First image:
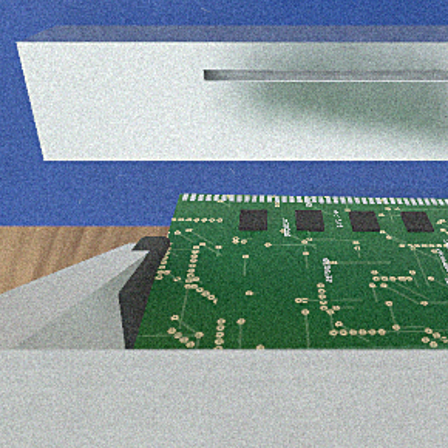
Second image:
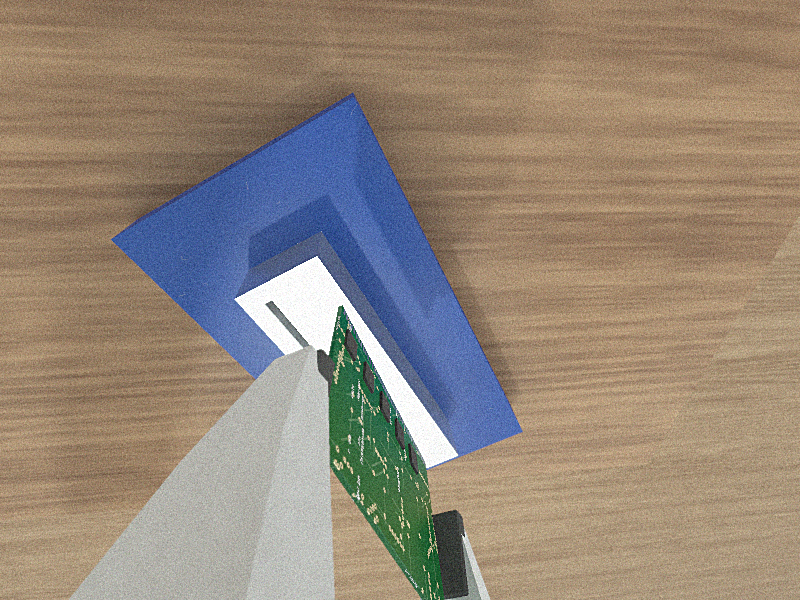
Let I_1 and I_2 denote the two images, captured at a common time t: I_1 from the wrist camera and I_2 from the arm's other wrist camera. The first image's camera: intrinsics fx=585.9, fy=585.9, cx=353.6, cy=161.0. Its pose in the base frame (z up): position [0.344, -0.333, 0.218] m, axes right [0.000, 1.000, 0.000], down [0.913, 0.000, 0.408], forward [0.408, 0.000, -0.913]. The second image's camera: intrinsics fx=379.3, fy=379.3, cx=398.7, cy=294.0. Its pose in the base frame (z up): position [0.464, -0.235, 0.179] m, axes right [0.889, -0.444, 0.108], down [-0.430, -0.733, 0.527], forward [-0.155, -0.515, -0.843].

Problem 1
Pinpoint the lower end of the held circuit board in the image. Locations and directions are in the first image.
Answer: (335, 198)
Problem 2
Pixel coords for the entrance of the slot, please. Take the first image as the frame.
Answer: (345, 75)
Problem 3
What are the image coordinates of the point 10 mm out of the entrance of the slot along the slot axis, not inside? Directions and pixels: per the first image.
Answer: (345, 85)
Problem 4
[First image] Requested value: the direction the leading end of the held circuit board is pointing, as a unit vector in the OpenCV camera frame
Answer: [-0.13, -0.41, 0.90]
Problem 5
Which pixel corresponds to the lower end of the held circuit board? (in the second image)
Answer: (386, 392)
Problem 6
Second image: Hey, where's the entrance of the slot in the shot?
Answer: (326, 369)
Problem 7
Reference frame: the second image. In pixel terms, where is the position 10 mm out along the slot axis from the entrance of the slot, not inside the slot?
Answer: (324, 385)
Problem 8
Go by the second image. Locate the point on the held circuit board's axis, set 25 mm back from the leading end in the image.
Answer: (388, 442)
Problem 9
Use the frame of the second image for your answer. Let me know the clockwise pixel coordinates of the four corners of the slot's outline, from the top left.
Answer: (265, 305), (272, 301), (373, 420), (367, 422)
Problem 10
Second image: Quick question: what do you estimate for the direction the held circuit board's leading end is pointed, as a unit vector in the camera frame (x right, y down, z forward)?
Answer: [-0.05, -0.42, 0.90]
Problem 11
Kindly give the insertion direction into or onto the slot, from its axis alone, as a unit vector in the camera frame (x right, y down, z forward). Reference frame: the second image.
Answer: [-0.11, -0.53, 0.84]
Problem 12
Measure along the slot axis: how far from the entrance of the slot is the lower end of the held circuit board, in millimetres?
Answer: 26.6 mm
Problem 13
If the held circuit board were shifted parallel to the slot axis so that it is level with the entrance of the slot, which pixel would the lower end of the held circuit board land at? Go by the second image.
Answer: (382, 348)
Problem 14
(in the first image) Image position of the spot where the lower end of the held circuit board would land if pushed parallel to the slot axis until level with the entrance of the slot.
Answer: (337, 160)
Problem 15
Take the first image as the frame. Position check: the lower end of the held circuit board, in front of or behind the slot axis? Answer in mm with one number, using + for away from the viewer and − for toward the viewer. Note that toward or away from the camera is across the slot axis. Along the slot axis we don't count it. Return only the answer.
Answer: 27.9
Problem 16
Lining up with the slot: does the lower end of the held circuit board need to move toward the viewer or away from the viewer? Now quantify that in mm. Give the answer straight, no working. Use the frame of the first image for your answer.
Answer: toward, 27.9 mm
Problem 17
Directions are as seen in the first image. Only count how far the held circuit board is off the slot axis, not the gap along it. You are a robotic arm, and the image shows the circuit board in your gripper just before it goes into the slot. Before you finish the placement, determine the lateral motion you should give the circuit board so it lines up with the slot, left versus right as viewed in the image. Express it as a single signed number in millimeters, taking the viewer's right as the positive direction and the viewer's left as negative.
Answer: +1.0 mm
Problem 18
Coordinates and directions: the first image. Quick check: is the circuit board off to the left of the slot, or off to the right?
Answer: It's off to the left.
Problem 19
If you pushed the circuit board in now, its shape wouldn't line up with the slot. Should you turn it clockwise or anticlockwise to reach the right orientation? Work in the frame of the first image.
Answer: Turn it anticlockwise.
